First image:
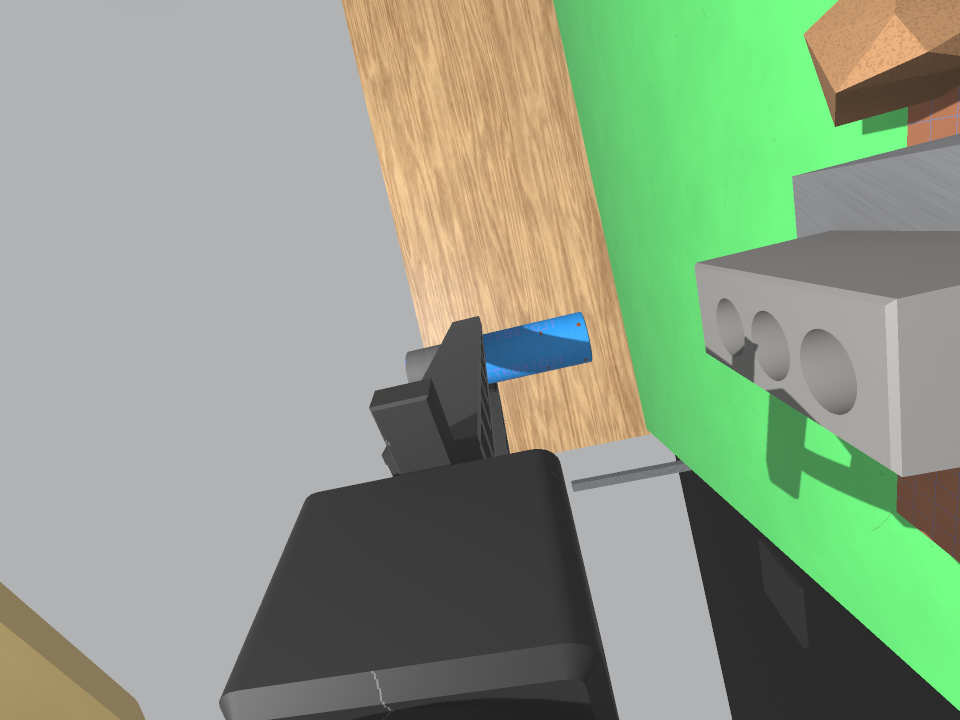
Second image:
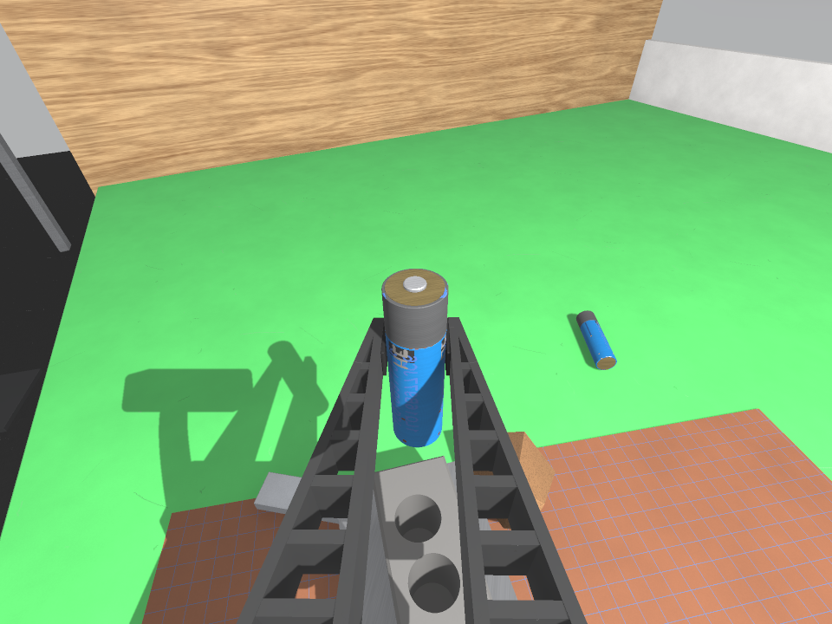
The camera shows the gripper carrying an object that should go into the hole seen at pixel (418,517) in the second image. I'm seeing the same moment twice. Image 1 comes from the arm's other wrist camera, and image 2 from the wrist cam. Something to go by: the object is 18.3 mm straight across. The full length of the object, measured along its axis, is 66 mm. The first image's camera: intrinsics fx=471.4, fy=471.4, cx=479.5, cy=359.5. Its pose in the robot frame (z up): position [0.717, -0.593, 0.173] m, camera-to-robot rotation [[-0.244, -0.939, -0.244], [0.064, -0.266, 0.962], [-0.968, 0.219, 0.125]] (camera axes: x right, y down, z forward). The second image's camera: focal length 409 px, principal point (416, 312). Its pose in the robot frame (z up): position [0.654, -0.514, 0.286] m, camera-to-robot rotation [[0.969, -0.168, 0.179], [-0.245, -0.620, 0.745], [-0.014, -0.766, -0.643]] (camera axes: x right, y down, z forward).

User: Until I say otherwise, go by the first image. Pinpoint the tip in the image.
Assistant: (586, 336)

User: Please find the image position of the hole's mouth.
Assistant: (729, 328)

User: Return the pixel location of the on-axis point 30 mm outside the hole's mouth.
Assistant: (634, 349)

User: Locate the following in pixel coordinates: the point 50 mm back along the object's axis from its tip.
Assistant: (451, 367)

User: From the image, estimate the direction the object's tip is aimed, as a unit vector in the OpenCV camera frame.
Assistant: [0.97, -0.22, -0.13]

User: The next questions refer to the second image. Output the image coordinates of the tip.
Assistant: (417, 426)

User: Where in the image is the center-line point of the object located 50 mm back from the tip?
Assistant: (415, 327)

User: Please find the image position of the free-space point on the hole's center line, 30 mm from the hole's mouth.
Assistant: (417, 481)

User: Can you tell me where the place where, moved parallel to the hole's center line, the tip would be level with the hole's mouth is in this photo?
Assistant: (418, 482)

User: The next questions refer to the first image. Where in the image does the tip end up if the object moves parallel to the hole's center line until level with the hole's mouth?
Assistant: (709, 308)

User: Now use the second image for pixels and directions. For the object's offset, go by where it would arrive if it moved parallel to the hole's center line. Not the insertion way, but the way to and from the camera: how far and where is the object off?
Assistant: 14.9 mm too far from the camera

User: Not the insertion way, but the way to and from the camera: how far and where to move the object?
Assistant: 14.9 mm closer to the camera

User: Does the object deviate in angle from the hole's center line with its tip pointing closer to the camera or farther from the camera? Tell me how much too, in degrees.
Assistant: 0°

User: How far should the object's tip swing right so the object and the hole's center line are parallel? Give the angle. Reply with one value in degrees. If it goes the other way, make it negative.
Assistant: 0
